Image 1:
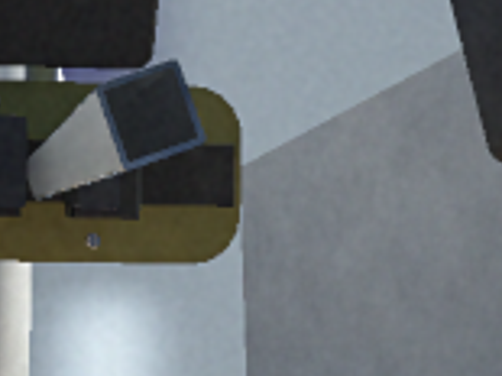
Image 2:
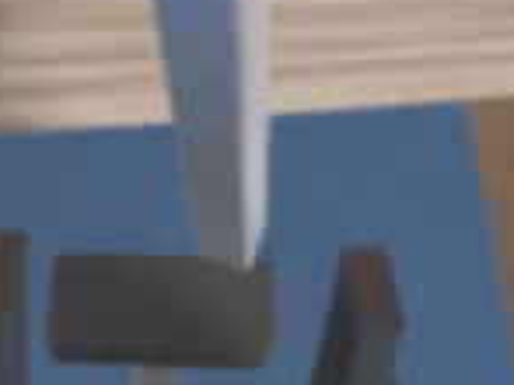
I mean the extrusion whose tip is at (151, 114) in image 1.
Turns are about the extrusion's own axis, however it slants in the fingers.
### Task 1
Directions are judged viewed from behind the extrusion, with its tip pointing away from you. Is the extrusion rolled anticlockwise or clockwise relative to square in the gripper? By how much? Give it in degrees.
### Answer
21.0° clockwise
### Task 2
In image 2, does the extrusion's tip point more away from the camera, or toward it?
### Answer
away
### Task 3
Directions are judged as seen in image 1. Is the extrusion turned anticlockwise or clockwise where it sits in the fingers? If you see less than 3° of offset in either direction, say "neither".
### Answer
anticlockwise
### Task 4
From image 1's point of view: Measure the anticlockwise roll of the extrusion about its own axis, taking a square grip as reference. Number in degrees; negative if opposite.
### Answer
21.0
